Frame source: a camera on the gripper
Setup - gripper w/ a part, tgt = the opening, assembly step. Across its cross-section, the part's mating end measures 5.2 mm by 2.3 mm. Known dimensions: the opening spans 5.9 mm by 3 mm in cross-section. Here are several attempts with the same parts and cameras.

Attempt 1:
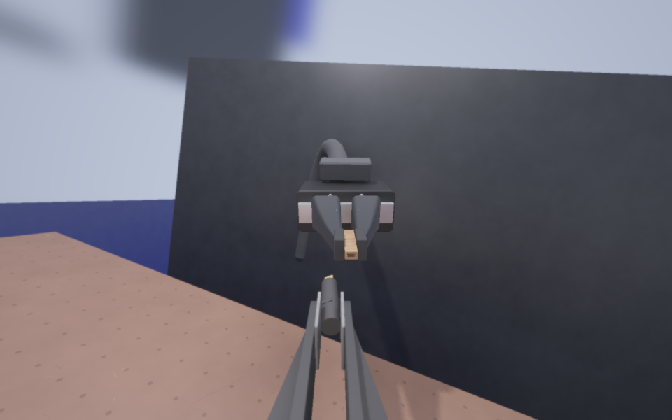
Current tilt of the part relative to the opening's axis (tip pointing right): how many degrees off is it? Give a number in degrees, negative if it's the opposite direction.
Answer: -3
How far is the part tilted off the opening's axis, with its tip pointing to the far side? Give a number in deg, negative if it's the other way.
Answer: 4
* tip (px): (329, 277)
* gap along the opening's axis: 29 mm

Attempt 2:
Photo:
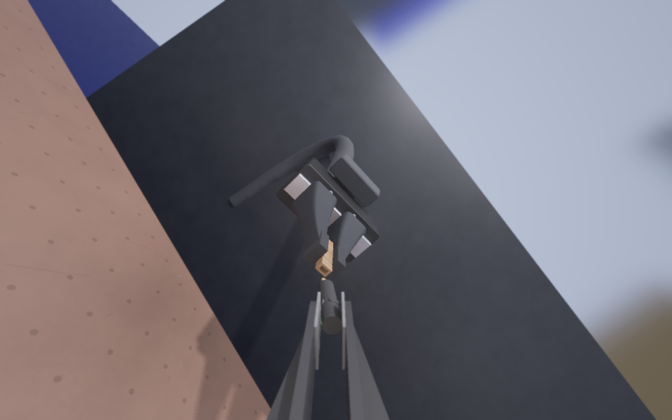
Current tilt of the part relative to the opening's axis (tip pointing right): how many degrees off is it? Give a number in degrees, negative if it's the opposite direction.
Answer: -7
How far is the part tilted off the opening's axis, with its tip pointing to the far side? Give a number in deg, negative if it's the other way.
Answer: 8
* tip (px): (325, 280)
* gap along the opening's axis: 10 mm
